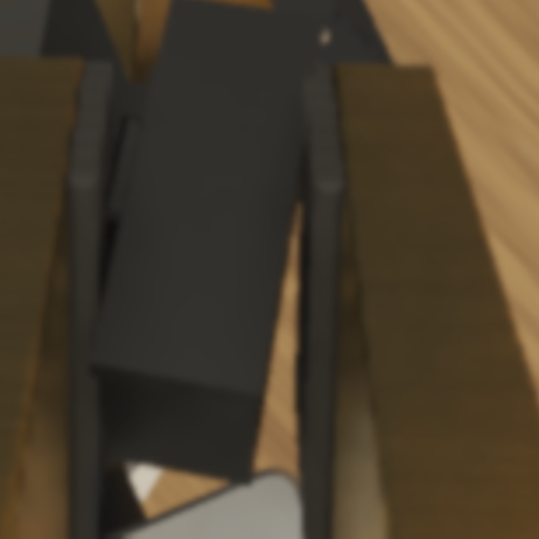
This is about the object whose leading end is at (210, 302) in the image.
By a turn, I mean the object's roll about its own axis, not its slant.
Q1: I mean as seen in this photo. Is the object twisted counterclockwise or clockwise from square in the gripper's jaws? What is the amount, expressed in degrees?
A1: clockwise, 9 degrees

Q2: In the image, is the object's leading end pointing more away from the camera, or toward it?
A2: away

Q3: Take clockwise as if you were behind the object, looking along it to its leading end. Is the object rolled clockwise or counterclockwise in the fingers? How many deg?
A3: clockwise, 9 degrees

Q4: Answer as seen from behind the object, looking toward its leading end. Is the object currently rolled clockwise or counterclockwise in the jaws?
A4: clockwise

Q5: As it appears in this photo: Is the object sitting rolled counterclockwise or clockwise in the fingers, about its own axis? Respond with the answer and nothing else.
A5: clockwise
